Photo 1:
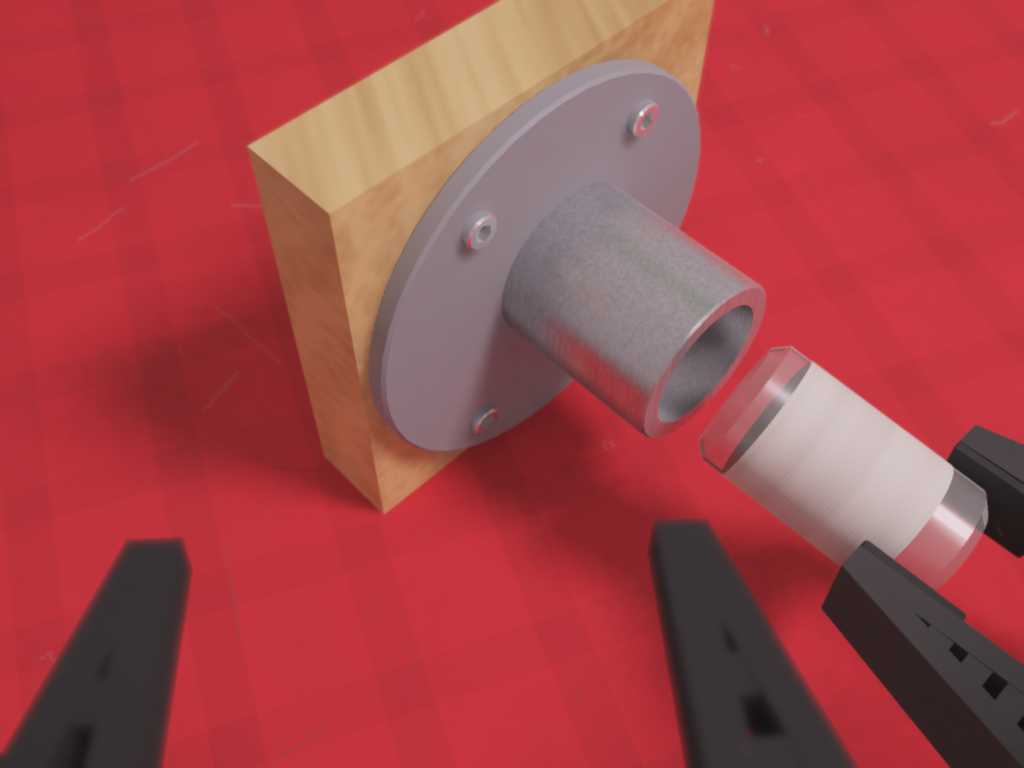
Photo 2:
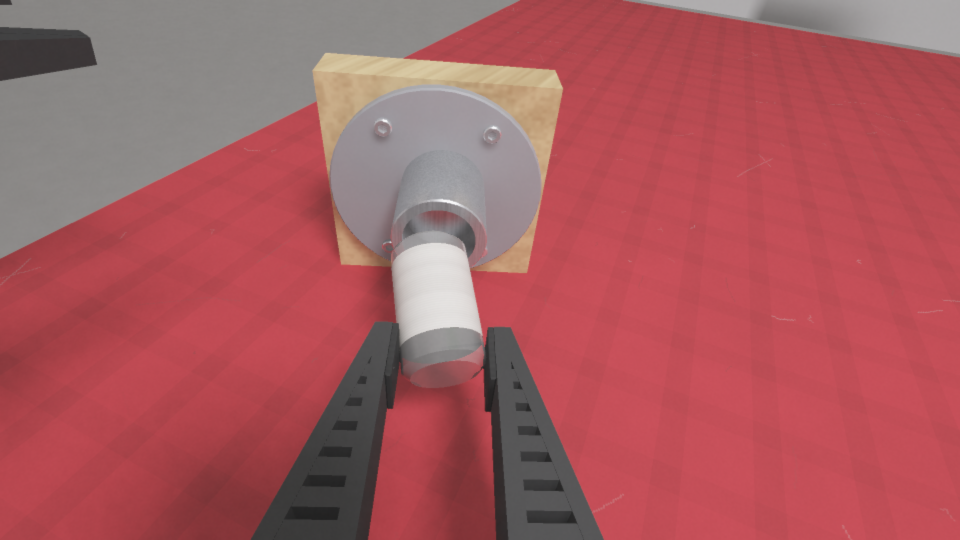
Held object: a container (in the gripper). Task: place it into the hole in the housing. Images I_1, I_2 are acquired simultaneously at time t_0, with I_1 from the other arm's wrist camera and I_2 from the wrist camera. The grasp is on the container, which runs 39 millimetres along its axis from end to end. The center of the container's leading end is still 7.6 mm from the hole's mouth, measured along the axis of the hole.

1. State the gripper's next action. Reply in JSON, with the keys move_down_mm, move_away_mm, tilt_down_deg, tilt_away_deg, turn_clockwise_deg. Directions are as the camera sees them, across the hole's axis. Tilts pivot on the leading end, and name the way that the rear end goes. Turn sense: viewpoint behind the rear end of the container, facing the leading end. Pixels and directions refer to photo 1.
{"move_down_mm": -1.0, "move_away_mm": 3.8, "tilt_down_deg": 0, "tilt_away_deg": -19, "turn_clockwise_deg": 0}
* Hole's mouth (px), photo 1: (706,365)
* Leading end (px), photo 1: (734,394)
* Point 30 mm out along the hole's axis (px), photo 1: (864,483)
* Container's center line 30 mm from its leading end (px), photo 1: (897,517)
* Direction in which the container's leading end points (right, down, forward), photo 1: [-0.78, -0.61, 0.12]
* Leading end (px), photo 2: (427,249)
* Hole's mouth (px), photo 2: (438,241)
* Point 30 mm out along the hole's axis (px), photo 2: (433,311)
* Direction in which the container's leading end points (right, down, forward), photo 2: [-0.17, -0.83, 0.53]
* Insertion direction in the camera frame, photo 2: [-0.02, -0.66, 0.75]
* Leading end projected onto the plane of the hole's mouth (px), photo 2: (429,233)
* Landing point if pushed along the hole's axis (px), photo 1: (696,365)
